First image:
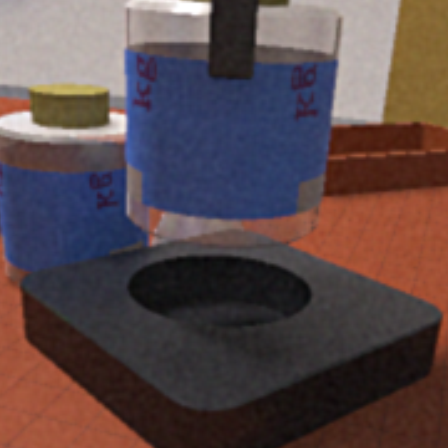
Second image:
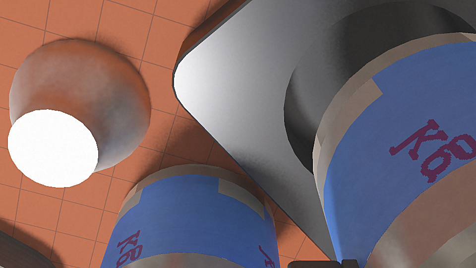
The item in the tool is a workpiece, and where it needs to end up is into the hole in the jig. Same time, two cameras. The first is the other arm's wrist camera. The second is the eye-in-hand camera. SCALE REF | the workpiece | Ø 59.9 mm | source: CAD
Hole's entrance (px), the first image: (219, 286)
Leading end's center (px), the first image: (222, 219)
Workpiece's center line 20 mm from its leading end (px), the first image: (226, 154)
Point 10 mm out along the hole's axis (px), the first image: (221, 258)
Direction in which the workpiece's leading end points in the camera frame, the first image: [-0.04, 0.88, 0.47]
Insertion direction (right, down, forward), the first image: [-0.04, 0.88, 0.47]
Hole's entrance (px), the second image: (388, 107)
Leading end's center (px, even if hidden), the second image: (430, 148)
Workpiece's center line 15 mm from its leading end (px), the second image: (455, 180)
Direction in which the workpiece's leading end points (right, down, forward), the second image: [-0.02, -0.45, 0.89]
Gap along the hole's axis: 24.5 mm
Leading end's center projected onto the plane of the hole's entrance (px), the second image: (400, 108)
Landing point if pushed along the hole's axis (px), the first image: (219, 290)

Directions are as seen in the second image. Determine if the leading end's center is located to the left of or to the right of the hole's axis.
Right

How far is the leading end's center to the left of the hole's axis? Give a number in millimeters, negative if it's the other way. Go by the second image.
-3.6

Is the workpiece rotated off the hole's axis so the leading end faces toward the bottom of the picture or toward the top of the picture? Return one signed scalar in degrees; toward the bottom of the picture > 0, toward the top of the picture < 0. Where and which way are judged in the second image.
0

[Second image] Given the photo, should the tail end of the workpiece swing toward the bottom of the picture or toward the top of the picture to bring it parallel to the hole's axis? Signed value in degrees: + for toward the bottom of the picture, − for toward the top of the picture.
0

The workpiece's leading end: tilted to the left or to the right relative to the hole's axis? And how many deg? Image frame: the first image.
0°

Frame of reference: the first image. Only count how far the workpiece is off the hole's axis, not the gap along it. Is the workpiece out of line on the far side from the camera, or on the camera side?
On the camera side, 3.6 mm.

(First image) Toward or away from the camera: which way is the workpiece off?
Toward the camera
